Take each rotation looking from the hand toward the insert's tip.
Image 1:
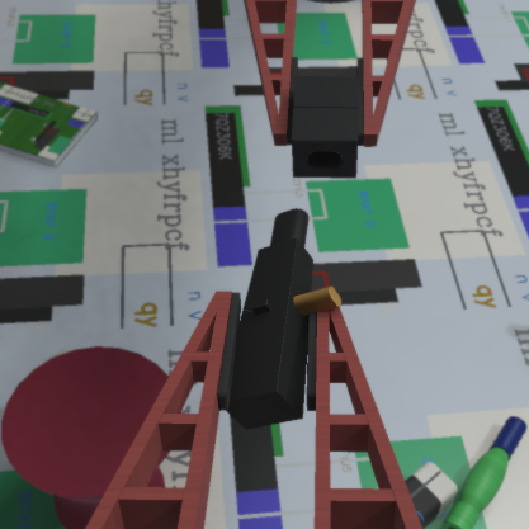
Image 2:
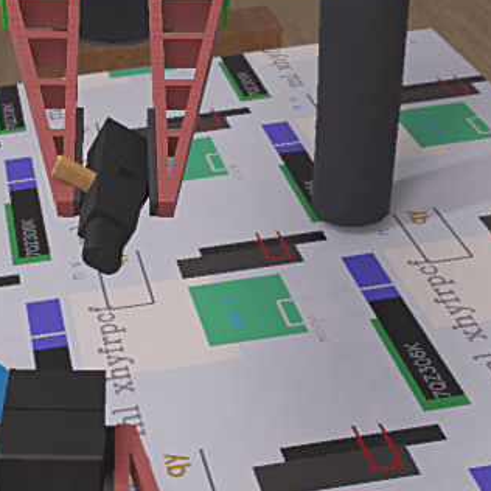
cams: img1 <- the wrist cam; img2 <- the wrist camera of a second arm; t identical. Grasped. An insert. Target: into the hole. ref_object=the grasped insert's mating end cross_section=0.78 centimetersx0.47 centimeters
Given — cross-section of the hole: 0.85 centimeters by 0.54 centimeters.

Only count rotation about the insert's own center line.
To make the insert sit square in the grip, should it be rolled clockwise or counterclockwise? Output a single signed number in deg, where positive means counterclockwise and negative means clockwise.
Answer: -28
